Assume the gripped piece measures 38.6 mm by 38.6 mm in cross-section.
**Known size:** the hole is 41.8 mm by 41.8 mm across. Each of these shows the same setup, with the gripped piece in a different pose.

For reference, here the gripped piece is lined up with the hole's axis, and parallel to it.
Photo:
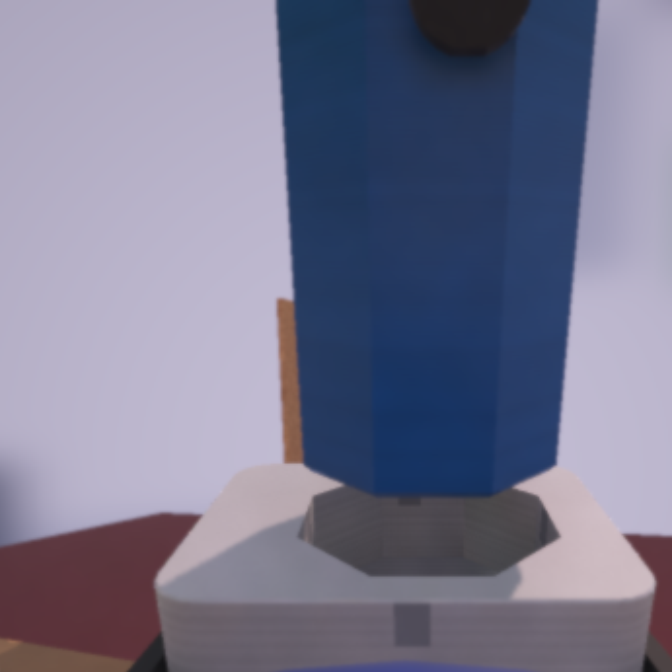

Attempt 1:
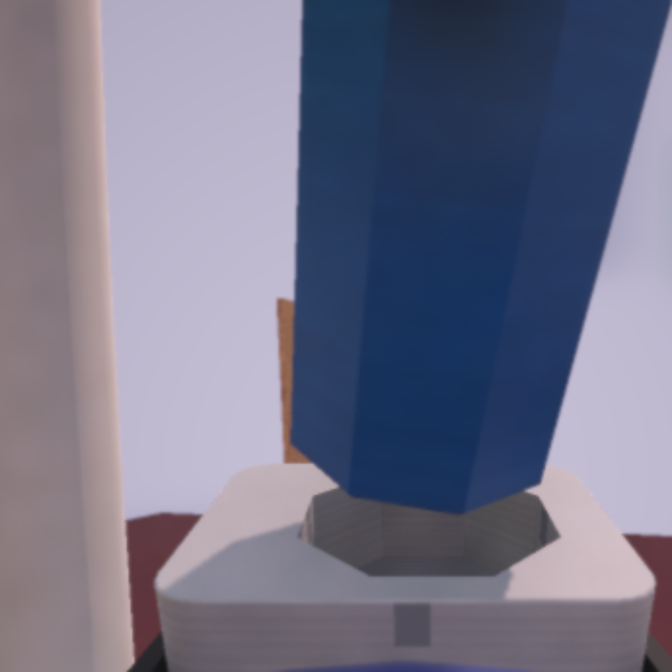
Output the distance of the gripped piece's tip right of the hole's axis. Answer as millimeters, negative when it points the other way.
-1.6

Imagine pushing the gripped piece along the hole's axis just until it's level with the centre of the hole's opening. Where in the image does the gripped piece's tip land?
(417, 514)

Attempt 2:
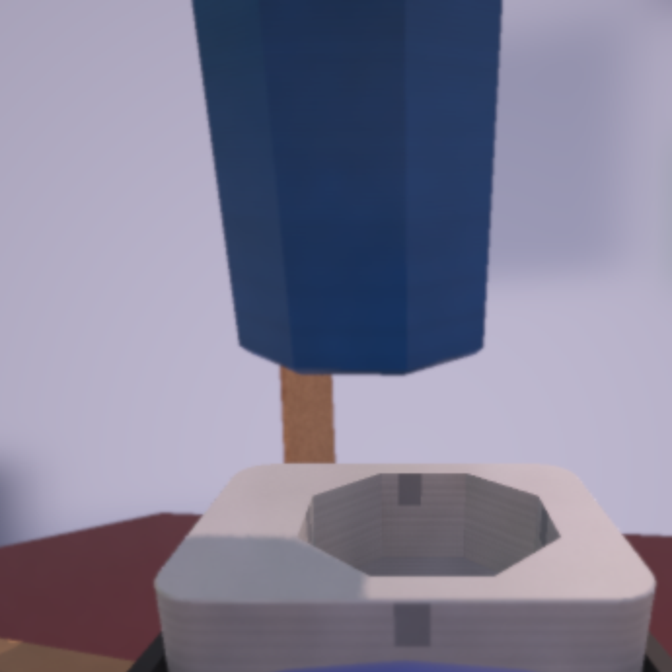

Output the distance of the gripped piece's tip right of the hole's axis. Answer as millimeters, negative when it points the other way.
-10.3

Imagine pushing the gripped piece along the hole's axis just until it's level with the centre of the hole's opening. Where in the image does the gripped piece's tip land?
(369, 495)

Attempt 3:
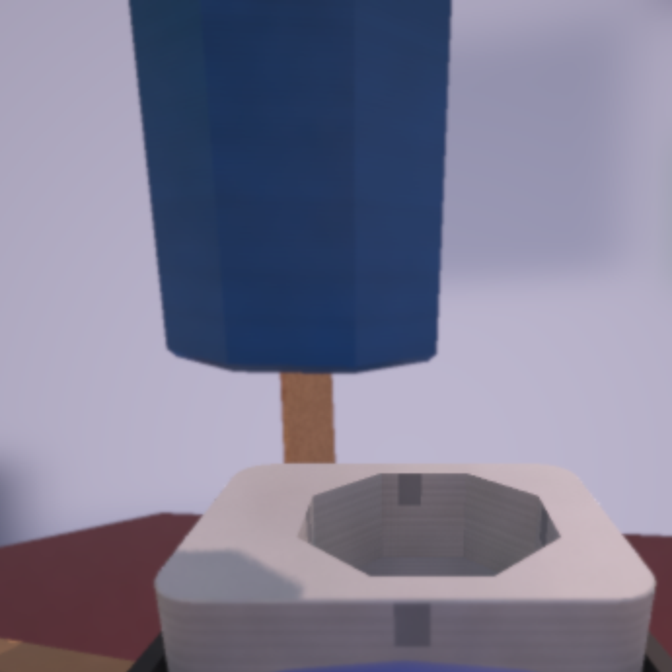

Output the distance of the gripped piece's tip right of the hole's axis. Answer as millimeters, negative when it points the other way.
-18.7

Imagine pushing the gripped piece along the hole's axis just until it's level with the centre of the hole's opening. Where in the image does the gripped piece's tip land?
(318, 513)
